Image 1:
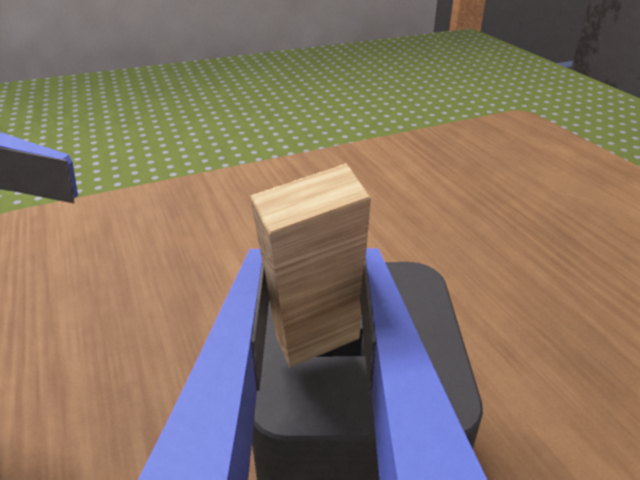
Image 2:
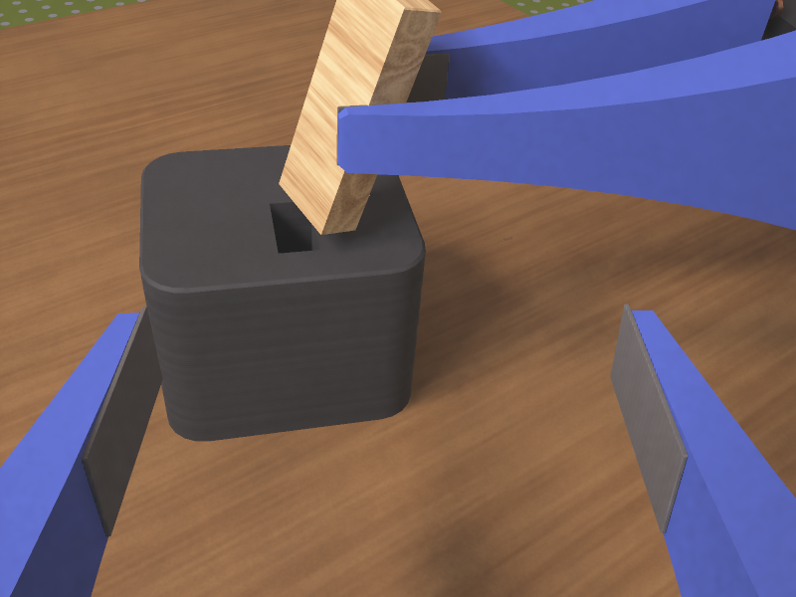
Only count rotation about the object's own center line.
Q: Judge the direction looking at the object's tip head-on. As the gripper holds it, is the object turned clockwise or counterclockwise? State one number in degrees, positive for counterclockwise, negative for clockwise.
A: -24.0
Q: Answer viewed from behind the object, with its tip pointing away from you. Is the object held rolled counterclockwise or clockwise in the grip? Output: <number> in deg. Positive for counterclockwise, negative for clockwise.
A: 24.0
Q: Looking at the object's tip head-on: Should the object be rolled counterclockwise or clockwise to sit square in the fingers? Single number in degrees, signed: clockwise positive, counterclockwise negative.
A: -24.0
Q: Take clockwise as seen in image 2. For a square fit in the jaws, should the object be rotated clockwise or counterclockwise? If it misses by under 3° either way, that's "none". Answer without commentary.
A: clockwise
